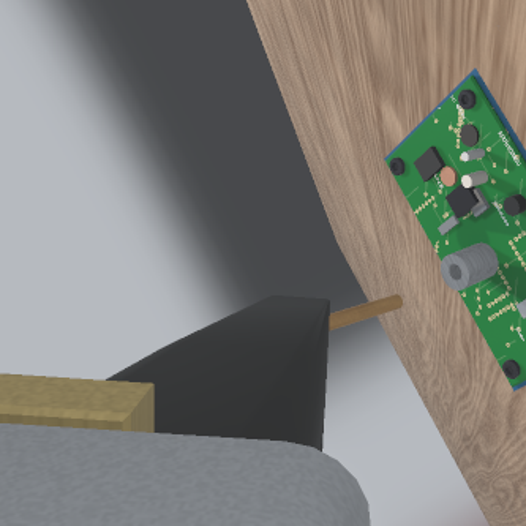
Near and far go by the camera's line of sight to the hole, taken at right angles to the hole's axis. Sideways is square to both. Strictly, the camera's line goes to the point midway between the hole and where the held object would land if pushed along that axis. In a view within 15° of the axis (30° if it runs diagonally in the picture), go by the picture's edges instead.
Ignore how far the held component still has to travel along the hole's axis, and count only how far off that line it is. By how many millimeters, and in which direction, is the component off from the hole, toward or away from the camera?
2.0 mm toward the camera
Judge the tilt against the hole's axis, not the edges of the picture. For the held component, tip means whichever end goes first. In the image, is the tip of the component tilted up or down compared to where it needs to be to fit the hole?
down
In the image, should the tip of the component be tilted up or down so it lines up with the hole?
up
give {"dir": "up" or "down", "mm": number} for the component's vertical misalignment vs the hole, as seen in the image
{"dir": "down", "mm": 1.3}
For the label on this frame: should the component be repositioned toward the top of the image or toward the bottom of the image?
Top
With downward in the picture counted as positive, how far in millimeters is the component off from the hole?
+1.3 mm
